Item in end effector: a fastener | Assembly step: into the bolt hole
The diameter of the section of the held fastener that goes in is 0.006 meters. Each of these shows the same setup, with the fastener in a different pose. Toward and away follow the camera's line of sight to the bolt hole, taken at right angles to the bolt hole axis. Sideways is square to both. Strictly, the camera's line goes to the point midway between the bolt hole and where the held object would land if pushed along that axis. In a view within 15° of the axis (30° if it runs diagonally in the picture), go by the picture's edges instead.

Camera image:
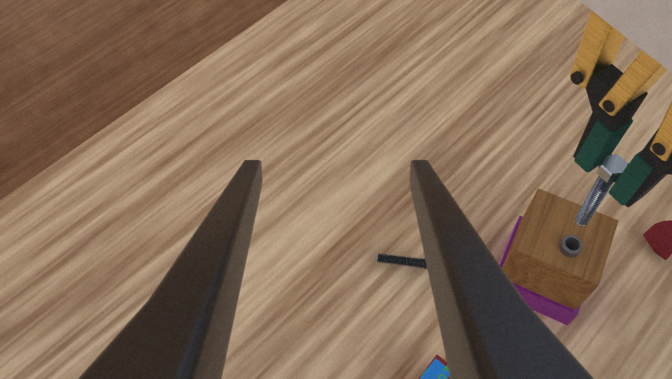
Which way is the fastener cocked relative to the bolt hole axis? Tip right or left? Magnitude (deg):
Right, 2°

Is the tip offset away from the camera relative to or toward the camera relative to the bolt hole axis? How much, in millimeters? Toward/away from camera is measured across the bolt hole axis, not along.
Away, 6 mm

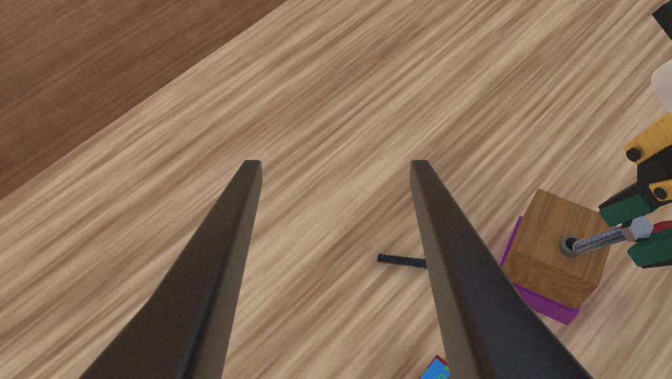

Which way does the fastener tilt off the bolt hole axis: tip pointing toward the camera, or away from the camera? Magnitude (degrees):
Away, 6°

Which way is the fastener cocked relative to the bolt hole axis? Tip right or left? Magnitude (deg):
Left, 17°

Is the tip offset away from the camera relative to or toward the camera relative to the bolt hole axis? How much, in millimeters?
Toward, 2 mm

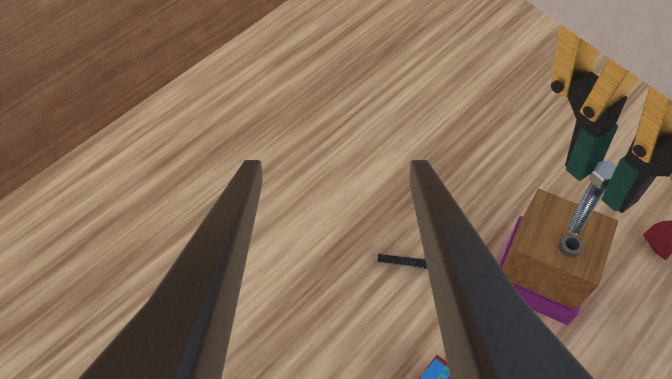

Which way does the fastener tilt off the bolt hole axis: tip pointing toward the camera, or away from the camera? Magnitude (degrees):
0°

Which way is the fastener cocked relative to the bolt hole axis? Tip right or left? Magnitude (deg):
Right, 3°

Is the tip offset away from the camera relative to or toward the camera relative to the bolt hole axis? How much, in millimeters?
Away, 1 mm

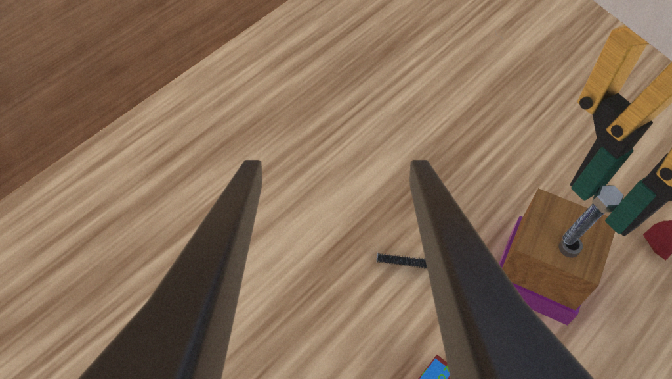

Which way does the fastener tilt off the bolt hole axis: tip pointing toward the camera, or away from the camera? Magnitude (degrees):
Away, 2°

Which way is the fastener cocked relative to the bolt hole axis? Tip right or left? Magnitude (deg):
Left, 5°

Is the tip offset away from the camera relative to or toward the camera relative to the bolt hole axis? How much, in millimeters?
Away, 1 mm

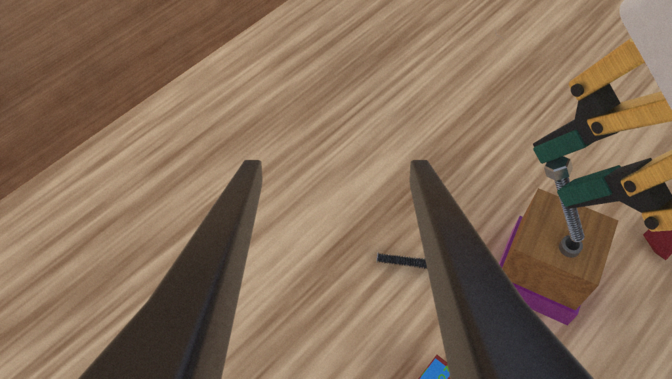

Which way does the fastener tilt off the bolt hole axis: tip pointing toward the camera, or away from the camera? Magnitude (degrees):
0°

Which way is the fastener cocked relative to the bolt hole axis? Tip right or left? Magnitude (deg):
Right, 33°

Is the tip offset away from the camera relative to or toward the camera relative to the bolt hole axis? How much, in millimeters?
Away, 3 mm

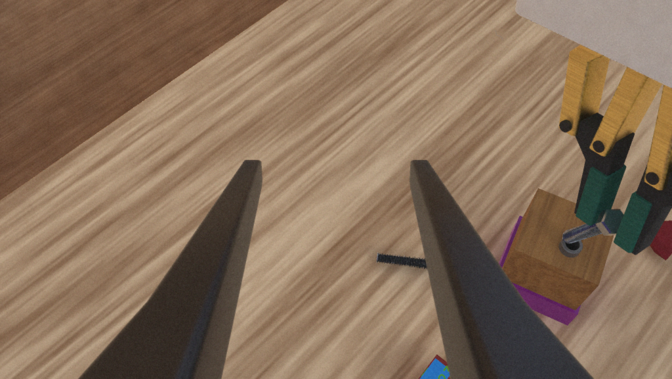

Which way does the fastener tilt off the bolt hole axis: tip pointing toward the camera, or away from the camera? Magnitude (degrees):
Away, 14°

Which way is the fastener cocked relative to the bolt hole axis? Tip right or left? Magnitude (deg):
Left, 14°

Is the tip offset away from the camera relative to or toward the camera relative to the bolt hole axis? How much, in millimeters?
Away, 1 mm

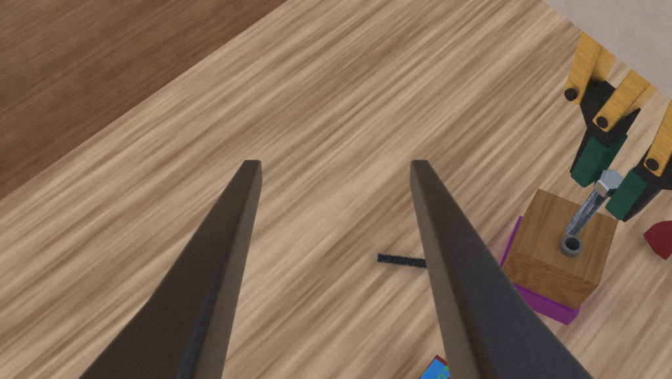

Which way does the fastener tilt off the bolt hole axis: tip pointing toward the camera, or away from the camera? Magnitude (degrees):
0°

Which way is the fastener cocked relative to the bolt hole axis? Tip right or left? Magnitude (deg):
Left, 2°

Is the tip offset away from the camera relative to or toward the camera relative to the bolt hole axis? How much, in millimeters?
Away, 1 mm

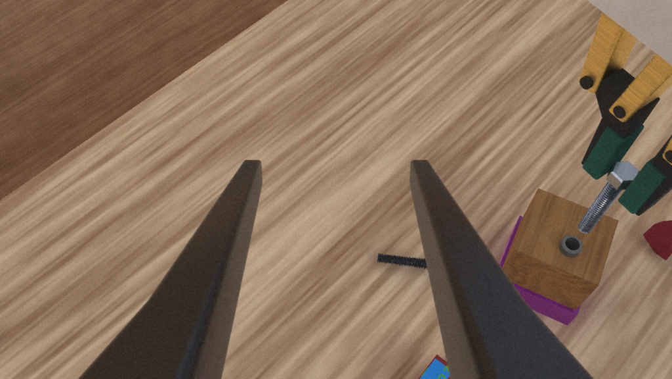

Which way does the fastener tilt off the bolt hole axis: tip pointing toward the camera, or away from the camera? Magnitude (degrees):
0°

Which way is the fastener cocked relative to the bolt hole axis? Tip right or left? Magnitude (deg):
0°

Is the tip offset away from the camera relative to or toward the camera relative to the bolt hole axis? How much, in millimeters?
0 mm
